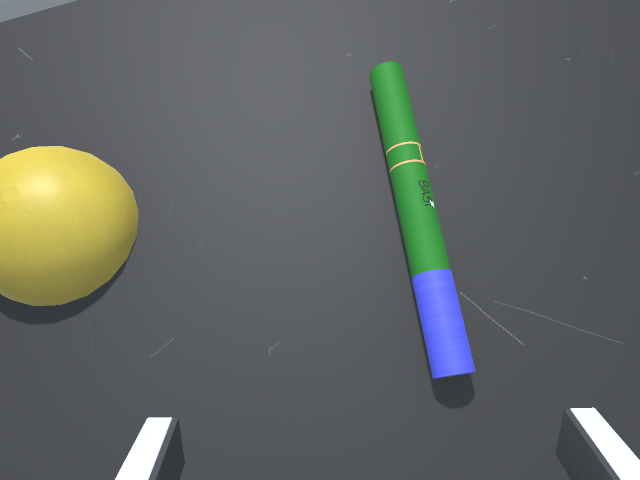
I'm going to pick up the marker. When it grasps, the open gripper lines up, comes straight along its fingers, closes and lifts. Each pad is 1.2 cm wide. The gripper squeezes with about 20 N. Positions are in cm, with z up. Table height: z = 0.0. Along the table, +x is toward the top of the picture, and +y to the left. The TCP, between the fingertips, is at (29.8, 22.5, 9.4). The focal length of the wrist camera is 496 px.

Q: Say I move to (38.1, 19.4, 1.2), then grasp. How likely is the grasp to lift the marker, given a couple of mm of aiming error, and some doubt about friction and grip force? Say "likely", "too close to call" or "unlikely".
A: too close to call
